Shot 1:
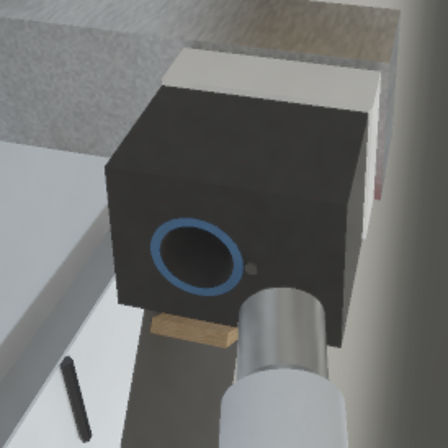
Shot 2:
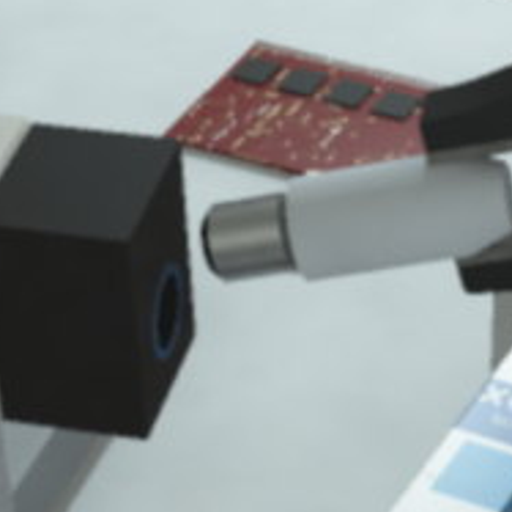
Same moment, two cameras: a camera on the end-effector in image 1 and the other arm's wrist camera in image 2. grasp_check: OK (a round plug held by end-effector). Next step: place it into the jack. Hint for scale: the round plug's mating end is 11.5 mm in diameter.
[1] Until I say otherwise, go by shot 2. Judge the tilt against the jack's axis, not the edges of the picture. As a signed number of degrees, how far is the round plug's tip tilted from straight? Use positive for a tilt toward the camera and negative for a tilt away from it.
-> -3°
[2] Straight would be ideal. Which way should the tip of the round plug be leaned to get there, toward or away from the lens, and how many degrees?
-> Toward the lens, 3°
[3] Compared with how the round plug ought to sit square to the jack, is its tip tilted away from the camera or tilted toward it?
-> Away from the camera
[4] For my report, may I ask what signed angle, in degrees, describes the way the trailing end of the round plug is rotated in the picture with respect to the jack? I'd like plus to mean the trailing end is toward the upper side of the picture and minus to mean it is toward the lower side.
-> +15°
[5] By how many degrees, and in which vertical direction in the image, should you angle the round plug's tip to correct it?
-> 15° up
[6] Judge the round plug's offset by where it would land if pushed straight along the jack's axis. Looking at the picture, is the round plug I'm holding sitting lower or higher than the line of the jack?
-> higher
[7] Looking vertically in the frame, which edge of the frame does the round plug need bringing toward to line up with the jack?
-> The bottom edge
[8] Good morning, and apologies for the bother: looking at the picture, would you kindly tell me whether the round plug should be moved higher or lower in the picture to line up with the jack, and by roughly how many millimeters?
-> Lower, by 10.4 mm
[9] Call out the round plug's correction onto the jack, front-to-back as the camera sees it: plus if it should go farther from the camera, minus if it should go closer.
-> +11.2 mm
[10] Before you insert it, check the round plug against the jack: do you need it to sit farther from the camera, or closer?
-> Farther
